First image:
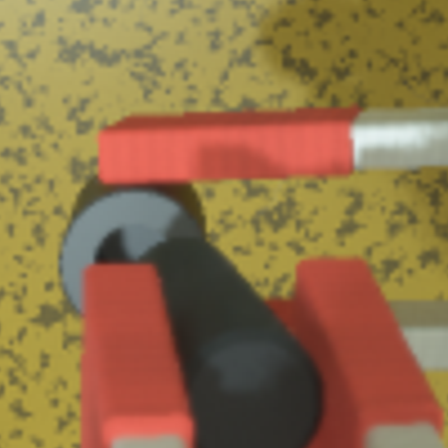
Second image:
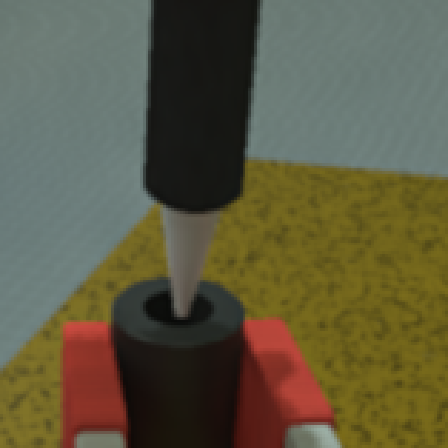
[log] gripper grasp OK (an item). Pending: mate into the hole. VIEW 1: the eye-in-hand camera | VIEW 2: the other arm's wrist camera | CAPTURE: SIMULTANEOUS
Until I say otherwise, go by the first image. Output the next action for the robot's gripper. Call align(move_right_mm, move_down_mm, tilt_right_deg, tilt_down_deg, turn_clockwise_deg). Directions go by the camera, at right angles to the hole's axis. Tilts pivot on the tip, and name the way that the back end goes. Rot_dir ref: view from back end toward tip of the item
align(-3.9, 0.2, -6, 1, 0)
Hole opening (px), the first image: (134, 264)
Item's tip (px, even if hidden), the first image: (165, 265)
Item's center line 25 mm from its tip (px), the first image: (186, 299)
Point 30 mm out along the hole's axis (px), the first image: (129, 312)
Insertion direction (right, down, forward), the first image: [0.12, -0.01, 0.99]
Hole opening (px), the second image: (178, 307)
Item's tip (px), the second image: (181, 313)
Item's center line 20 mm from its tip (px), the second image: (192, 191)
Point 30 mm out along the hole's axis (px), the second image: (186, 113)
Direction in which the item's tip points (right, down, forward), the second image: [0.01, 0.89, 0.47]
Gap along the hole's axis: 1 mm
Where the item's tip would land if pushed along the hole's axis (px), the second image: (181, 322)
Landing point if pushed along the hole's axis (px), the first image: (165, 263)

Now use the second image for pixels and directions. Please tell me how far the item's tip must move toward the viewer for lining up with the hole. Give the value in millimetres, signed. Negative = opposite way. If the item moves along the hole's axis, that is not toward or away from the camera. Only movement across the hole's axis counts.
-4

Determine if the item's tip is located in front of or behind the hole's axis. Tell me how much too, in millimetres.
In front, 4 mm
